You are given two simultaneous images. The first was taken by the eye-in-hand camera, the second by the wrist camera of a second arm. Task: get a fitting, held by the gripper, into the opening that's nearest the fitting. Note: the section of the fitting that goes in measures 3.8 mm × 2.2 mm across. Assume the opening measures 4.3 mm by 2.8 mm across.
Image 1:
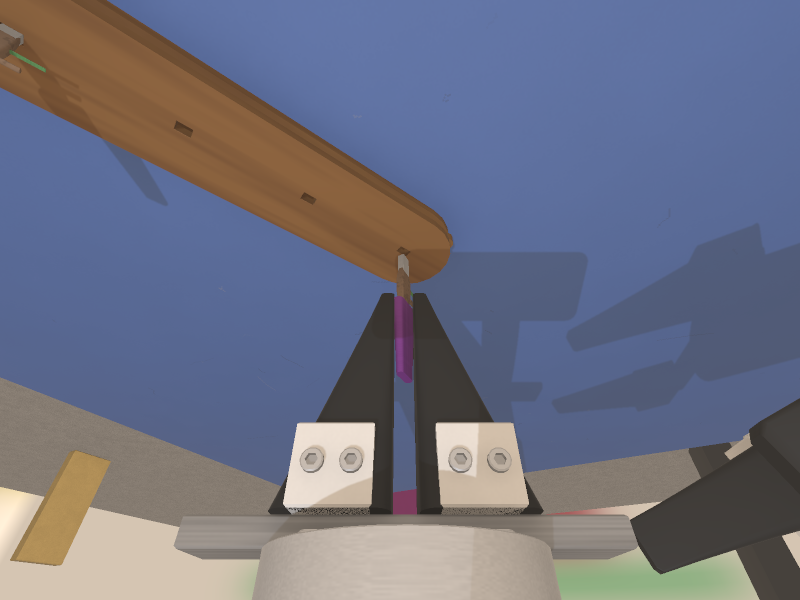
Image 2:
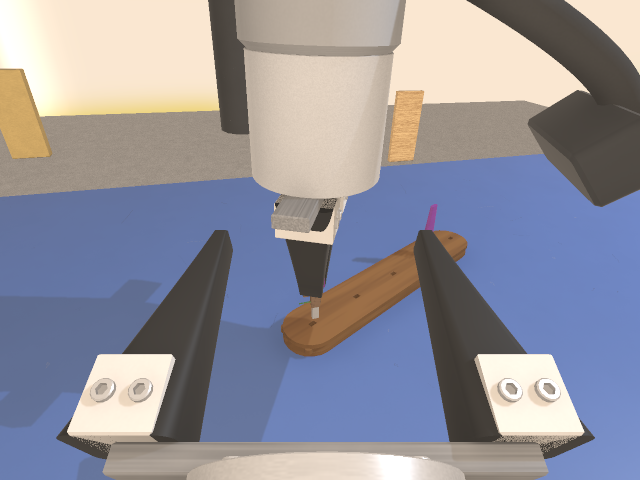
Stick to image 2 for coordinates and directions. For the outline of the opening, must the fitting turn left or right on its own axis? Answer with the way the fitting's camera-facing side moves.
Right
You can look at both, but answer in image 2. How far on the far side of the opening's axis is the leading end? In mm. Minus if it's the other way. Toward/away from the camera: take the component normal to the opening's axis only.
-0.1
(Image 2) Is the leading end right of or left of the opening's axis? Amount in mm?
Right, 1.4 mm
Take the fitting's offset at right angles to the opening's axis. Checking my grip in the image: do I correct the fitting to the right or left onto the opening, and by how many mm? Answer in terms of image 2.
Left, 1.4 mm
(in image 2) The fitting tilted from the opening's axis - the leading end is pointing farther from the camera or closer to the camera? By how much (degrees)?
0°
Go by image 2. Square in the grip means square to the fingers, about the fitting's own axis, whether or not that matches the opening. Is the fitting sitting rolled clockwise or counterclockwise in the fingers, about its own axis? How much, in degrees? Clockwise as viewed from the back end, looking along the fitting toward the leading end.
Hard to tell from this view: probably between 8° counterclockwise and 38° counterclockwise. I'd look again from closer, or from another side.
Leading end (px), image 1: (403, 258)
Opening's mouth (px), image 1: (403, 251)
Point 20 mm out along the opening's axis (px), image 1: (403, 292)
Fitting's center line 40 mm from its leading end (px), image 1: (404, 354)
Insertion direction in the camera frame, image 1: [0.00, -0.75, 0.66]
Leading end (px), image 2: (315, 317)
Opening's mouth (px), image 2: (312, 323)
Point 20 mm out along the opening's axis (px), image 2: (313, 296)
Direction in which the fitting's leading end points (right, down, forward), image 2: [-0.03, 0.86, 0.51]
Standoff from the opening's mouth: 5.0 mm
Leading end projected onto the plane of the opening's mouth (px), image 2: (314, 323)
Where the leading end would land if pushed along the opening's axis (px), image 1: (403, 248)
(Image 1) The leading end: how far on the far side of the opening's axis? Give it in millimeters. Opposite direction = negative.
-1.4
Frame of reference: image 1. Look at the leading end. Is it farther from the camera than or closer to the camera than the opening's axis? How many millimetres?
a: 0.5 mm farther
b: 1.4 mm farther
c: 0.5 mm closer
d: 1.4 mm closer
d
